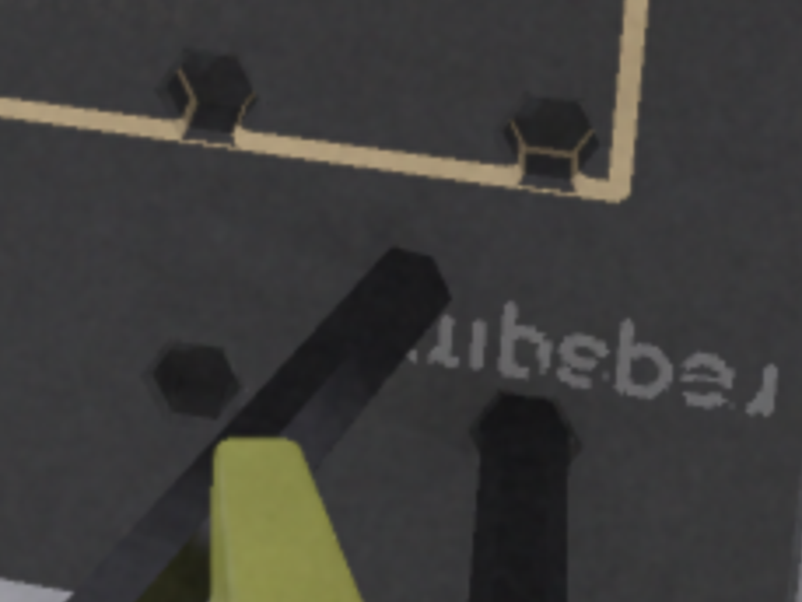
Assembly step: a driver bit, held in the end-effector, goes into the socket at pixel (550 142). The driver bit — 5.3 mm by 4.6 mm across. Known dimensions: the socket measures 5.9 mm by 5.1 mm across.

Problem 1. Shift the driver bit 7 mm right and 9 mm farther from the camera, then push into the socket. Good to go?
No. That move goes the wrong way. Tilt the driver bit's tail end 16 degrees right and 3 degrees farther from the camera, pivoting on its tip. Move the driver bit 7 mm right and 9 mm closer to the camera. Then slide it straight in.

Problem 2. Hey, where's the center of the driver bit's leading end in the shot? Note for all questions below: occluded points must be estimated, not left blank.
[412, 285]

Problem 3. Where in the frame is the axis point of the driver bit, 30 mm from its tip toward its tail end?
[194, 537]

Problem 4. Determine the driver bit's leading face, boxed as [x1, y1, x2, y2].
[373, 245, 451, 325]

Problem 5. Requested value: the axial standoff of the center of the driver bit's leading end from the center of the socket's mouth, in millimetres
3 mm

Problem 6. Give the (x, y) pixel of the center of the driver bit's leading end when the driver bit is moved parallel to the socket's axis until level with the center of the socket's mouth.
[416, 256]
